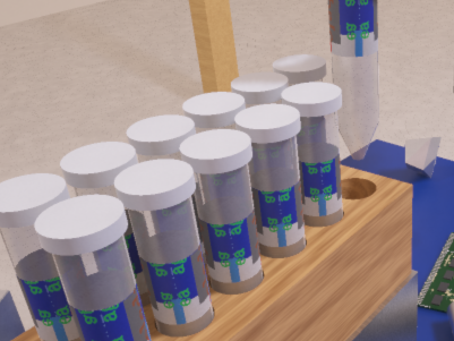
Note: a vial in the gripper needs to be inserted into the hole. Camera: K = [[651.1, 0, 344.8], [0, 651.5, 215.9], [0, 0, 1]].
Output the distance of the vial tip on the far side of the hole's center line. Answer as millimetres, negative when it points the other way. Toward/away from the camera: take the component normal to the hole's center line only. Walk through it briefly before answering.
Tip at (358, 157), hole at (354, 188)
Gap along the axis ≈ 16.0 mm
Pushed straight in, it lands at (359, 187)
Its miss has a component of 1.3 px away from the camera
Scale that way ≈ 0.99 px/mm
Offset = 1.3 / 0.99 = 1.3 mm
Answer: 1.3
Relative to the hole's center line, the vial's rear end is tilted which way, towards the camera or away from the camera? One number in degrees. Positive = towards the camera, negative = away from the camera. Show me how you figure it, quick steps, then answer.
If it were straight, the vial would be seen about 64° from end-on
It's seen about 64° from end-on
Its rear end leans 64 - 64 = 0°
Answer: 0
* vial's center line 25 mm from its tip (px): (356, 108)
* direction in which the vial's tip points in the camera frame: [0.04, 0.85, 0.52]
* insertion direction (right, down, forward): [0.04, 0.85, 0.52]
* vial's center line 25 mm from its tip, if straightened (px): (356, 108)
